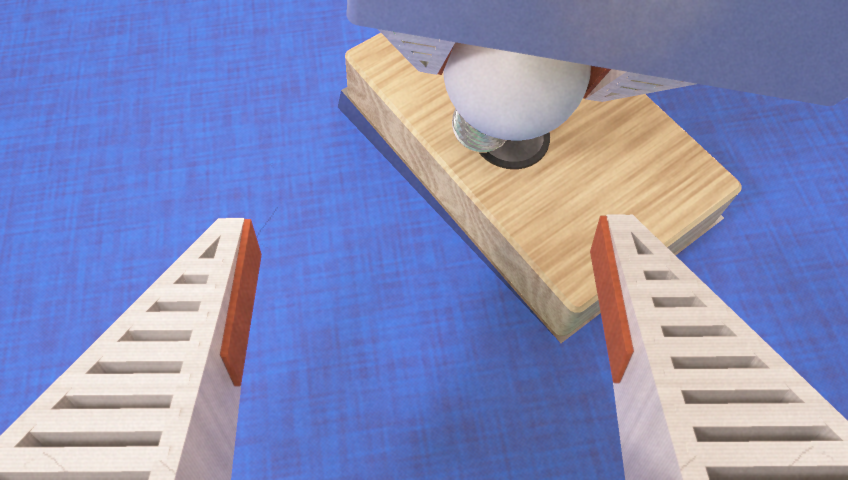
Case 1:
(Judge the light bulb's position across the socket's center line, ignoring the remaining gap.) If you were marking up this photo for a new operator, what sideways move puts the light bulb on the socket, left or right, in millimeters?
Right, 9.2 mm

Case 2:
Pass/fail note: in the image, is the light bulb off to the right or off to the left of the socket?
Off to the left

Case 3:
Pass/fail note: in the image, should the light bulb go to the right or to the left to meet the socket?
To the right

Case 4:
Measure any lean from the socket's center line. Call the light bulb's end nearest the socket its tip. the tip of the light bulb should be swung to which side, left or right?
right

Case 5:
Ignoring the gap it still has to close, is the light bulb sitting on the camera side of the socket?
Yes

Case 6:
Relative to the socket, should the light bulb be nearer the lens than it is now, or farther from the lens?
Farther

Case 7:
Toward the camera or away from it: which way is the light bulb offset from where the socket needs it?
Toward

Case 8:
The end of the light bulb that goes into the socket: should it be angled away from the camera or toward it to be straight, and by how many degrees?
Toward the camera, 12°
